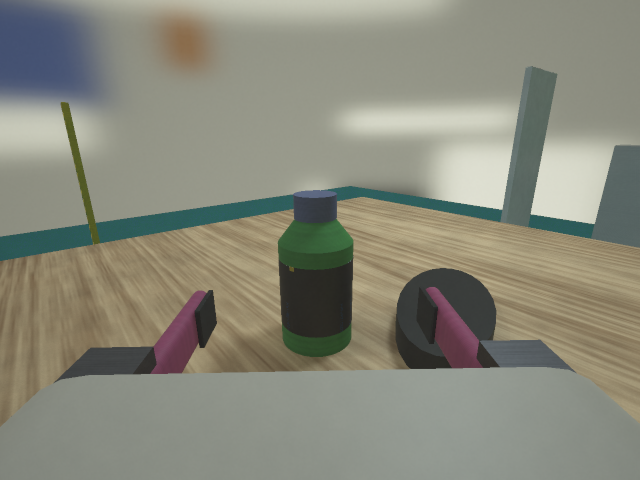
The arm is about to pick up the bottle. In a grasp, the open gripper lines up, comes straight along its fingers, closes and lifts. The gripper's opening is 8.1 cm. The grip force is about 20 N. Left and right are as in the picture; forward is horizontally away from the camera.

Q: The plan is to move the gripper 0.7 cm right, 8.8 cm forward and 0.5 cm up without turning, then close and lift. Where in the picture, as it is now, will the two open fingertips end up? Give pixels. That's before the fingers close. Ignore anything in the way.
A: [265, 231] and [390, 229]

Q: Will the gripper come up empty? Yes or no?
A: No
